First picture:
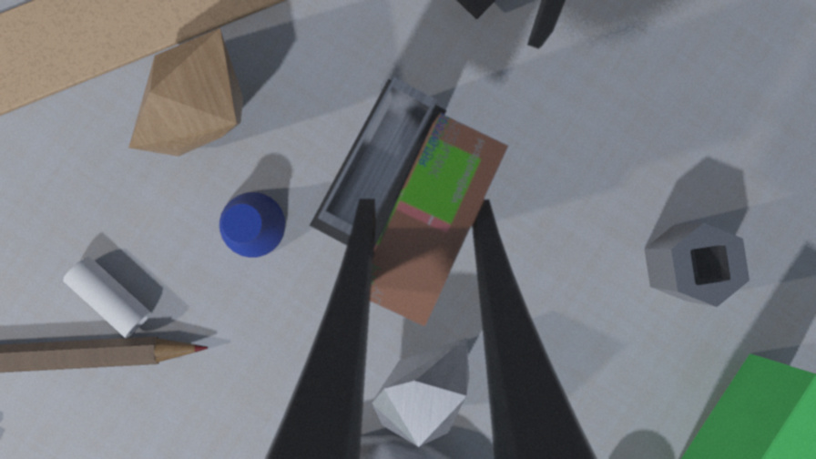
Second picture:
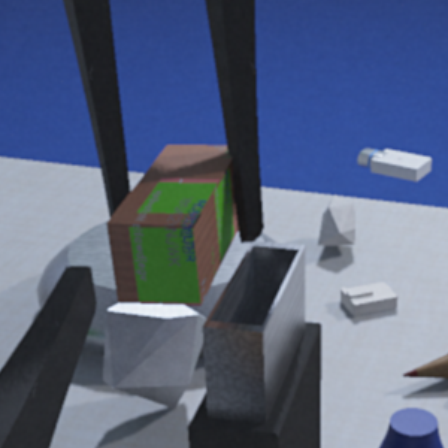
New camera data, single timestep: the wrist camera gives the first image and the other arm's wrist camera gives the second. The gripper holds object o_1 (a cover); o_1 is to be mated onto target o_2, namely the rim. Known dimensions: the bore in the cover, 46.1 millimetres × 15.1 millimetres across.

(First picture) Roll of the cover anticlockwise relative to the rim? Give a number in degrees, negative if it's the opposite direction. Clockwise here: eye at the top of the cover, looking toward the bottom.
3
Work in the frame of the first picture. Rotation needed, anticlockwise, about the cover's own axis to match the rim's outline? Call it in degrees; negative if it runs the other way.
-3
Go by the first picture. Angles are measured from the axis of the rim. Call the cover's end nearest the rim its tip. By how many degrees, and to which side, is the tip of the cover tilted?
2° to the left
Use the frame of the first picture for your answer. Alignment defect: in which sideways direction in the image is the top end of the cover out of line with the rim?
Right
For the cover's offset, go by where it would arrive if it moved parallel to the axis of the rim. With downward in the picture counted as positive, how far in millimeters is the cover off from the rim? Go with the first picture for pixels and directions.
+17 mm
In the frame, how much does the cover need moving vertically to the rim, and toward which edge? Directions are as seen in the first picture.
17 mm, toward the top edge
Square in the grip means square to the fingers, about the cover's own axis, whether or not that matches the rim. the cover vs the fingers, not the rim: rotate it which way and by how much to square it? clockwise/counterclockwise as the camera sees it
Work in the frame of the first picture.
counterclockwise, 25°
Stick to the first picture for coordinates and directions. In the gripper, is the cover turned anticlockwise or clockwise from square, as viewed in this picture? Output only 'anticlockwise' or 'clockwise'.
clockwise
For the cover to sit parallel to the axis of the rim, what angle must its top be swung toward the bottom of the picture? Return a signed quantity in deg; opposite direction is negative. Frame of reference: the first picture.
-1
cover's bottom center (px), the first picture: (425, 220)
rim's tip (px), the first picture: (377, 158)
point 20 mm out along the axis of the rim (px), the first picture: (376, 149)
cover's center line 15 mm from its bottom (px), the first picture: (431, 219)
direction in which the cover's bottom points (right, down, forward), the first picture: [-0.07, 0.00, 1.00]
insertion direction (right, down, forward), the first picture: [-0.03, 0.02, 1.00]
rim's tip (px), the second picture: (257, 282)
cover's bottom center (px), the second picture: (187, 257)
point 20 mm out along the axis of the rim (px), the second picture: (255, 203)
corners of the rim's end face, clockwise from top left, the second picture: (252, 240), (305, 245), (263, 332), (202, 326)
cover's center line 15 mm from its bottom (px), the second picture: (180, 199)
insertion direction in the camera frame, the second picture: [-0.01, 0.87, 0.49]
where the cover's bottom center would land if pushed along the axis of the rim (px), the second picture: (187, 259)
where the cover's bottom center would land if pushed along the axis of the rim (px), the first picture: (425, 220)
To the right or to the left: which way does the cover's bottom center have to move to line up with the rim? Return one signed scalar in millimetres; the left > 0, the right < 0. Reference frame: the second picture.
-16
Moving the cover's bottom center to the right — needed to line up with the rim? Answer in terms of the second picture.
yes
